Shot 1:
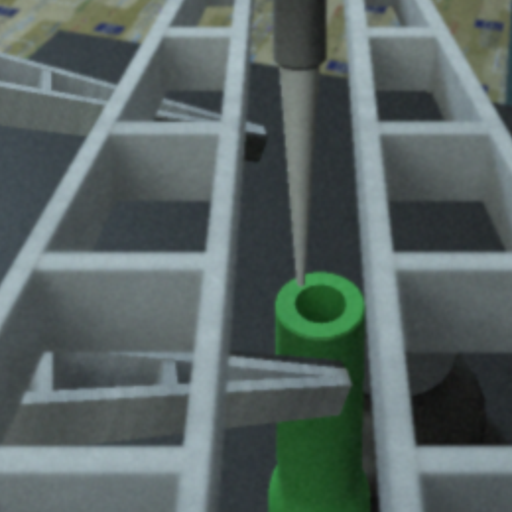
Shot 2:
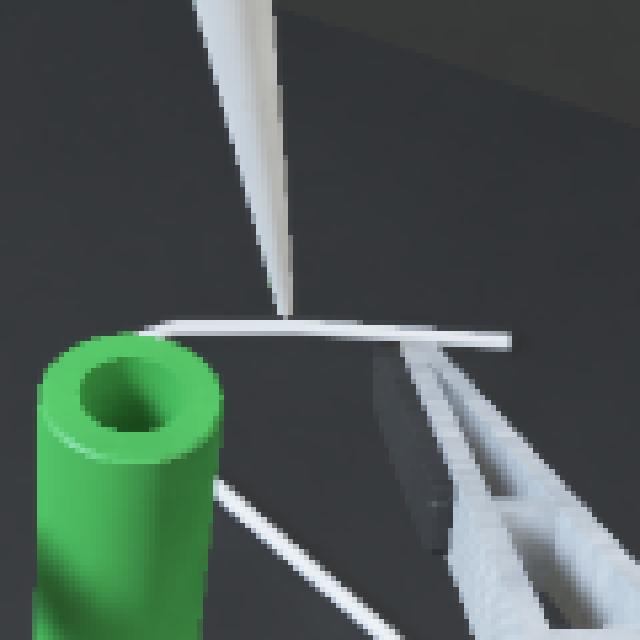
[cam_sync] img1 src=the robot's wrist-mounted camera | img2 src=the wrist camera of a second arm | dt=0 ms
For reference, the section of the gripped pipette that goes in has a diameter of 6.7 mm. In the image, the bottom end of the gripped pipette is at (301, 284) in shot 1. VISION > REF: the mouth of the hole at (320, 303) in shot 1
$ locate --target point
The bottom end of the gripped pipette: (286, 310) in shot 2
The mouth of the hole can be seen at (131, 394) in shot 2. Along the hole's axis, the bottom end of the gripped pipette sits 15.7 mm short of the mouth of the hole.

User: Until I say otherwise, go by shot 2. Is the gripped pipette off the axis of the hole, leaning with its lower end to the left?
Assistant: No
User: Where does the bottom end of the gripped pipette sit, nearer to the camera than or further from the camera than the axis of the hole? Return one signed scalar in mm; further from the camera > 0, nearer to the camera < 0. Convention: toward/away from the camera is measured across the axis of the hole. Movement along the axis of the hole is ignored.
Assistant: -4.8
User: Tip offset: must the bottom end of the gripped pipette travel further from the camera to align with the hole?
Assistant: Yes
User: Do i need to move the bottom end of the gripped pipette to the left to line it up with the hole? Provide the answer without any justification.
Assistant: Yes
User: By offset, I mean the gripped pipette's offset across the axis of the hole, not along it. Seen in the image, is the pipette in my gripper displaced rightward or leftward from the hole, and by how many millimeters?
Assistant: Rightward, 12.3 mm
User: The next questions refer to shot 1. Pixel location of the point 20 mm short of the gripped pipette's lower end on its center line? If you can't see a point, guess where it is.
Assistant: (300, 167)
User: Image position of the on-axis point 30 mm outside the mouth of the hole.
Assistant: (321, 162)
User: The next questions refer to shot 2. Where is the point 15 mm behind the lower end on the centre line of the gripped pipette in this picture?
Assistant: (261, 161)
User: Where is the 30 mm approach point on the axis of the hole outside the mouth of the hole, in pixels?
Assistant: (147, 120)
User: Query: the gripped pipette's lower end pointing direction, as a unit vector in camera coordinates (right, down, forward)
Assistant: [0.21, 0.78, 0.59]
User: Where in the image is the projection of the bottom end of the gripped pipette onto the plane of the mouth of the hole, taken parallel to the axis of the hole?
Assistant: (269, 446)
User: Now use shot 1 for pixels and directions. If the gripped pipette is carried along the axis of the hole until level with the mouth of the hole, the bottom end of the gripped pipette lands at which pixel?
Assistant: (301, 359)
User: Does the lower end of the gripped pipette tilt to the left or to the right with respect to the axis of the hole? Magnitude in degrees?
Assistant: 0 degrees
